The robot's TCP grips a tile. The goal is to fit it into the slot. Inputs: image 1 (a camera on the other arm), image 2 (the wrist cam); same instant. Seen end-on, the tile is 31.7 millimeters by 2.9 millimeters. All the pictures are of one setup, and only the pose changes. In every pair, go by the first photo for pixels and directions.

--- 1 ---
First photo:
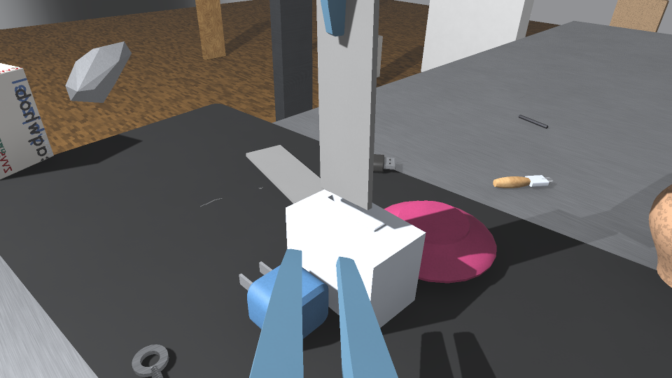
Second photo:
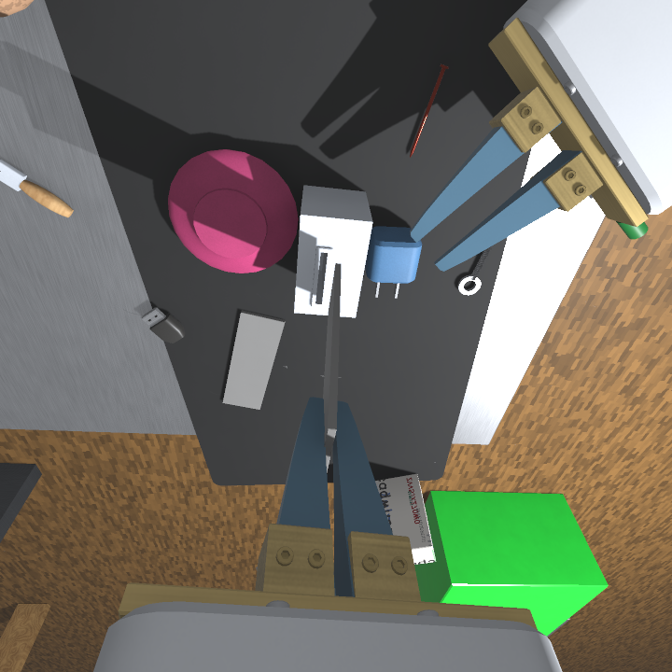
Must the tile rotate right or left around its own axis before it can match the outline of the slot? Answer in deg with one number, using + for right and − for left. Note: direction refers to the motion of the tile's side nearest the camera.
1

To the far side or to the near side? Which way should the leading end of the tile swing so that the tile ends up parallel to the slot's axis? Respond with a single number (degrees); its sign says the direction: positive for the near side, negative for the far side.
-5

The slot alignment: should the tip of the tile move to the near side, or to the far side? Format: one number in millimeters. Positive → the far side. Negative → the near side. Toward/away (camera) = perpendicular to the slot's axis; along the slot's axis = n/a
5.8
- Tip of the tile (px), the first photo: (345, 197)
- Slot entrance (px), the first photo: (352, 209)
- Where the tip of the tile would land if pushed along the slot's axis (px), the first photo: (344, 215)
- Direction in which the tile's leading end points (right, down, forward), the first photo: [0.01, 0.90, 0.44]

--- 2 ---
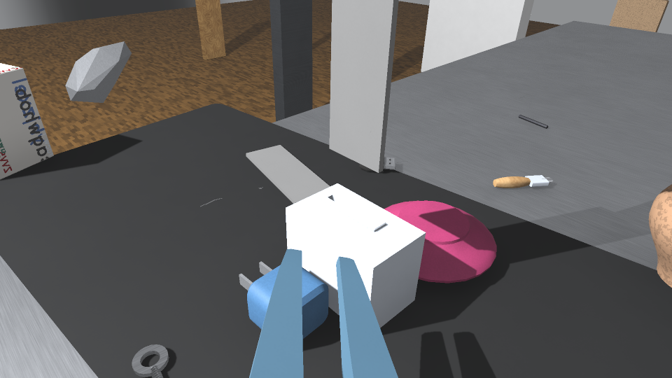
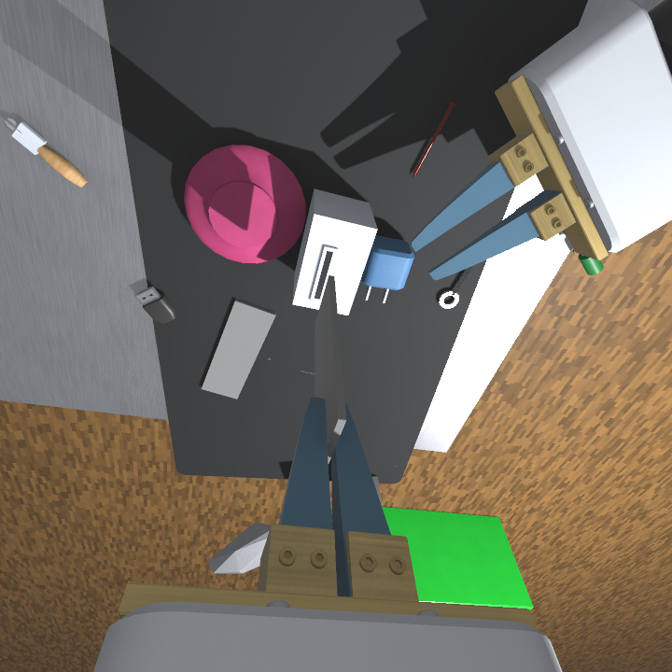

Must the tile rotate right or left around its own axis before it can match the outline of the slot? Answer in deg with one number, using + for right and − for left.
0

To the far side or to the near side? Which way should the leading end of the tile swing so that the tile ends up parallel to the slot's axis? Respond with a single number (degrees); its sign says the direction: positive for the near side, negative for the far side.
0

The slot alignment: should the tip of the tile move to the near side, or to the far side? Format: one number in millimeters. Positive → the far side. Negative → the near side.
0.0
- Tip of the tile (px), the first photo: (354, 159)
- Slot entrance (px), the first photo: (352, 209)
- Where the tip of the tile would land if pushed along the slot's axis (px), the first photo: (352, 209)
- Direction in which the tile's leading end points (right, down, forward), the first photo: [-0.01, 0.86, 0.52]

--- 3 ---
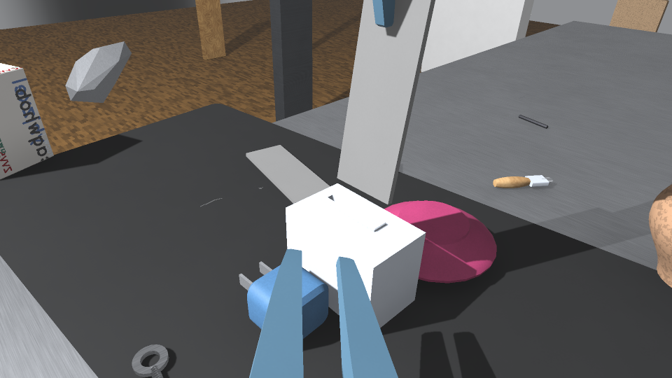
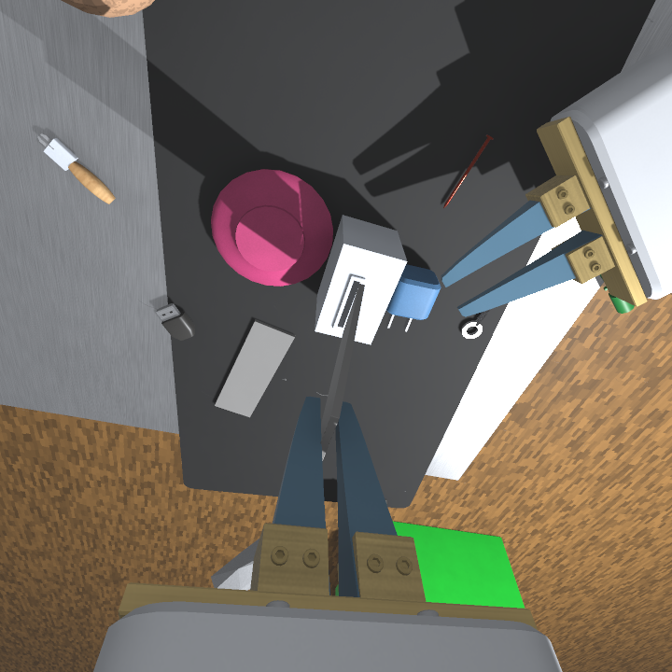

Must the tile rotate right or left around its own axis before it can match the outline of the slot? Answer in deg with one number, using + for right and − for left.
-2

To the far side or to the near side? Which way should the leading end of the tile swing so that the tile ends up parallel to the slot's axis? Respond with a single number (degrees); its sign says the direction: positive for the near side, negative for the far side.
-7

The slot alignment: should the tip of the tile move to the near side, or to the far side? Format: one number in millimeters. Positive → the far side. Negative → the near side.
4.9
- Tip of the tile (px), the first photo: (363, 190)
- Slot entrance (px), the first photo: (352, 209)
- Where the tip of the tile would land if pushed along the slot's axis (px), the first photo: (361, 215)
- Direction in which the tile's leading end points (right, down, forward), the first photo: [-0.13, 0.90, 0.42]
